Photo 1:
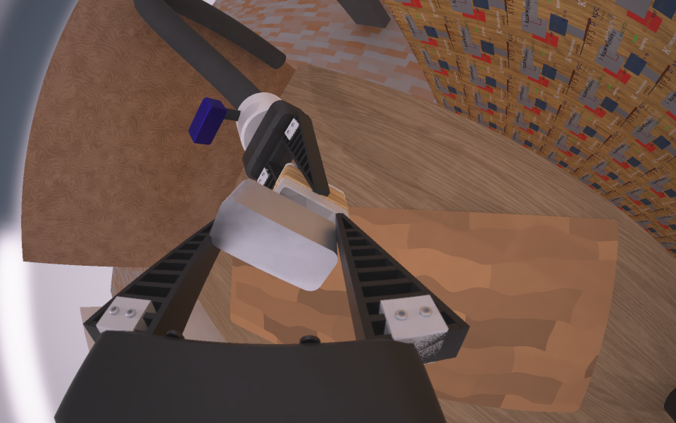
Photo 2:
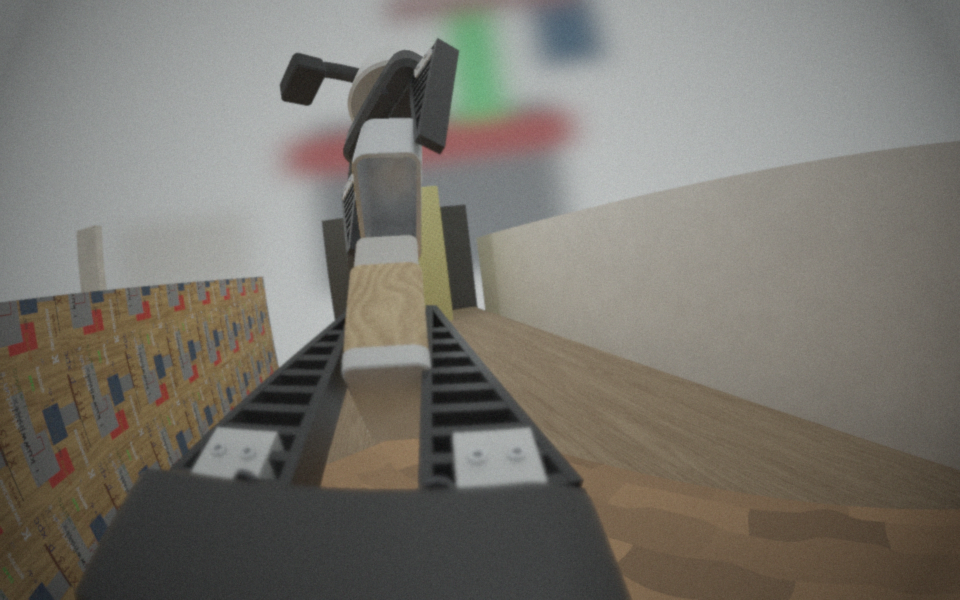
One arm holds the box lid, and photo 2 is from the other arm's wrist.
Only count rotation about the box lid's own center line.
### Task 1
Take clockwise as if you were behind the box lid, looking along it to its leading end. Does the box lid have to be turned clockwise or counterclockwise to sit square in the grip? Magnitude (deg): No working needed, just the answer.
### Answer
Counterclockwise, 30°
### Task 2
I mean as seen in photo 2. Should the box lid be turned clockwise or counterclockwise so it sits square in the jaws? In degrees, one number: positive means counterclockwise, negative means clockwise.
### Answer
-30
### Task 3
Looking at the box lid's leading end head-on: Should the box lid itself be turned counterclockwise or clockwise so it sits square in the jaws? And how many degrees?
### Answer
Clockwise, 30°
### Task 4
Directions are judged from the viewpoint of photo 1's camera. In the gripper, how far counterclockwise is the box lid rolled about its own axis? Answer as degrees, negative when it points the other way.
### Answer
-30
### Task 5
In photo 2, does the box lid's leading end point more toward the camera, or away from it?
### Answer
Toward
